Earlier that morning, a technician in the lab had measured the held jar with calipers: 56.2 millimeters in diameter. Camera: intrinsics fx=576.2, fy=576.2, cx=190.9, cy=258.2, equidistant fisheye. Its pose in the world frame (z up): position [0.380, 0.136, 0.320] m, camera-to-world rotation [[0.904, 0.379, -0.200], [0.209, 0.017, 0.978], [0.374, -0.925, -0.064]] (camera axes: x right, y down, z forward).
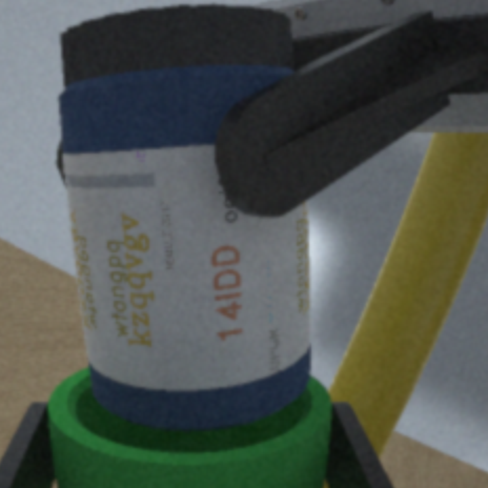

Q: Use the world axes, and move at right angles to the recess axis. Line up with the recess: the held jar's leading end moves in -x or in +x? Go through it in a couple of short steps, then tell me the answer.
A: Move right ≈ -3.0 mm, along [0.90, 0.20, 0.38]
Move away from the camera ≈ -1.1 mm, along [-0.26, 0.96, 0.09]
x: -3.0 × 0.9 + -1.1 × -0.26 = -2.4 mm
Answer: -x
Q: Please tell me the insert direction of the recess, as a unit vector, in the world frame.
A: [0.35, 0.18, -0.92]
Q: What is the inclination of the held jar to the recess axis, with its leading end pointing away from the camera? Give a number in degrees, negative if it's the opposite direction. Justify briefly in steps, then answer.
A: If it were straight, the held jar would be seen about 68° from end-on
It's seen about 64° from end-on
Its rear end leans 68 - 64 = 4° toward the camera, so its leading end points away from the camera
Answer: 4
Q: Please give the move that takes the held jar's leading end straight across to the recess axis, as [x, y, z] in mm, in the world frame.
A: [-2.5, -1.7, -1.3]
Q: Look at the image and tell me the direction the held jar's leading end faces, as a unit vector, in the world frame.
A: [0.39, 0.26, -0.88]
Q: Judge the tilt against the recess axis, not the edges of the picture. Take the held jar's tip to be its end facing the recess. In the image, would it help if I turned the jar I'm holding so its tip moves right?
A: No
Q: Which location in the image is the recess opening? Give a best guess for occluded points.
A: (189, 394)
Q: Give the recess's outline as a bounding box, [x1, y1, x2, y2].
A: [74, 356, 304, 448]
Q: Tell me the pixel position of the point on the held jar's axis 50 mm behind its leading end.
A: (187, 186)
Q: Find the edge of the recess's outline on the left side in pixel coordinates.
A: (76, 393)
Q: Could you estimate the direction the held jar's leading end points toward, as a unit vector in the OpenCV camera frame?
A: [0.07, 0.97, 0.23]
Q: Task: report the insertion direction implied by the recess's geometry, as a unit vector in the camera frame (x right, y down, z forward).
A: [0.01, 0.99, 0.17]
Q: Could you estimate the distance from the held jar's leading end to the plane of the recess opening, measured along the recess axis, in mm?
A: 3.6 mm
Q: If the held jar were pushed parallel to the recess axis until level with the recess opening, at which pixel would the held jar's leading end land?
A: (201, 392)
